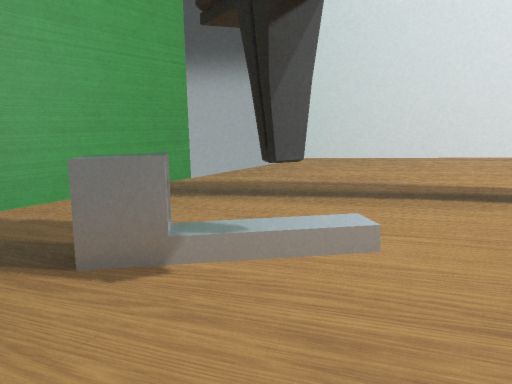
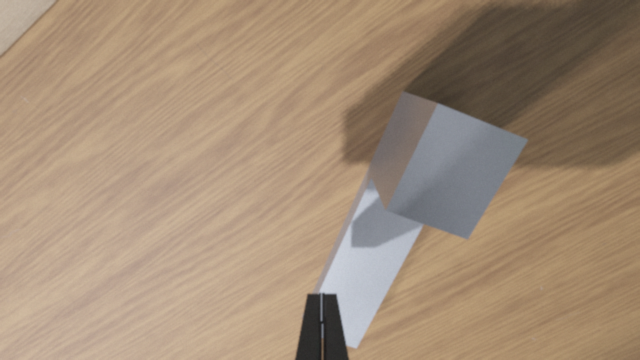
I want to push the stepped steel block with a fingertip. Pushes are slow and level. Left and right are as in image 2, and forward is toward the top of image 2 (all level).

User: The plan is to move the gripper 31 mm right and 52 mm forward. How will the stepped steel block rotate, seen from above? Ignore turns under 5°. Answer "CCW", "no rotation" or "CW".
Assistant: CW

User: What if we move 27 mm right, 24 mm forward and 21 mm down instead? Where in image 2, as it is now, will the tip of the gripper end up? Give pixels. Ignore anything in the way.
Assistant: [383, 227]
